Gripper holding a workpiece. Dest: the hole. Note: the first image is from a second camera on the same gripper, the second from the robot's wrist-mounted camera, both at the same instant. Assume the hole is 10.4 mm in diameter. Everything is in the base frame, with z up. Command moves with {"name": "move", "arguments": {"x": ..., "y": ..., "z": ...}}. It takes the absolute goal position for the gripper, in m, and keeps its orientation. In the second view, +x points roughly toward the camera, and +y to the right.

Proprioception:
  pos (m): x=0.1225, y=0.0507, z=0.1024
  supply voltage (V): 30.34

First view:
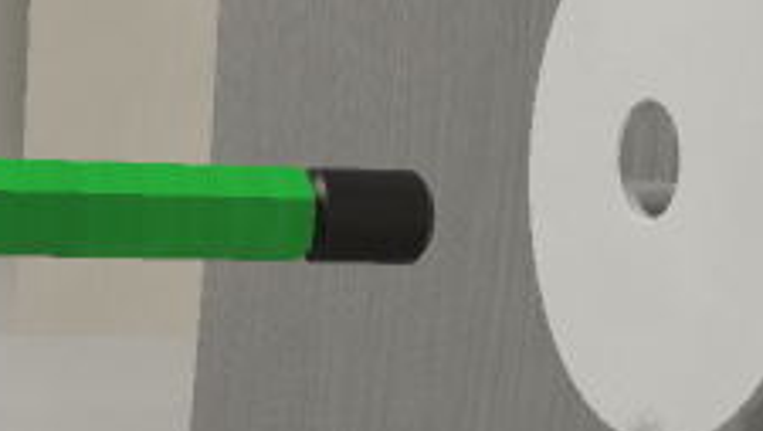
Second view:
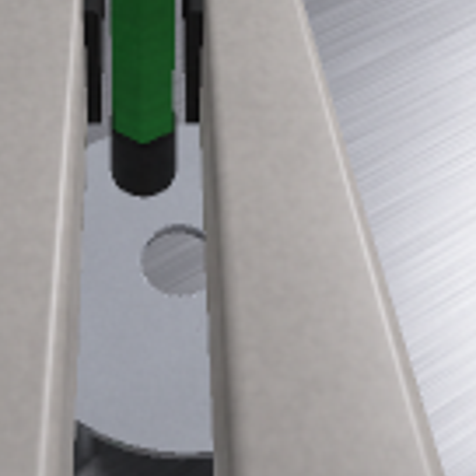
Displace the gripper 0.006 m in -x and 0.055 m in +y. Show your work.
Now at x=0.1225, y=0.0507, z=0.1024
Move by x=-0.0060, y=0.0550, z=0.0000
x: 0.1225 - 0.0060 = 0.1165
y: 0.0507 + 0.0550 = 0.1057
z: 0.1024 + 0.0000 = 0.1024
Answer: {"name": "move", "arguments": {"x": 0.1165, "y": 0.1057, "z": 0.1024}}
